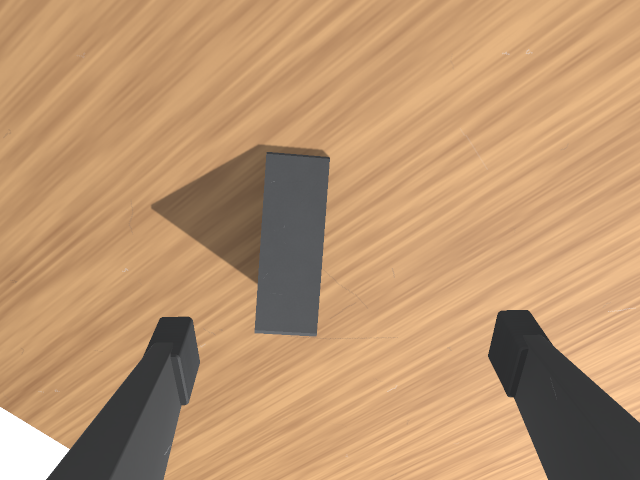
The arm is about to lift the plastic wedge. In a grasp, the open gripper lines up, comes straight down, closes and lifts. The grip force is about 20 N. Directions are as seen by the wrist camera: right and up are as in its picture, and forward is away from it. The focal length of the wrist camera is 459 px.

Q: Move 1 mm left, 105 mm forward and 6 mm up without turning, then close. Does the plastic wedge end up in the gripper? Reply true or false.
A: true

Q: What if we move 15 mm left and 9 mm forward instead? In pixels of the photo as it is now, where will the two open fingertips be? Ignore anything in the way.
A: [157, 334] and [434, 328]

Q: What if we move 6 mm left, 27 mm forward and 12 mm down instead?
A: [199, 358] and [445, 353]

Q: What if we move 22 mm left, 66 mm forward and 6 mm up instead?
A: [186, 293] and [385, 290]

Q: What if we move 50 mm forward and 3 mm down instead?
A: [230, 321] and [445, 317]
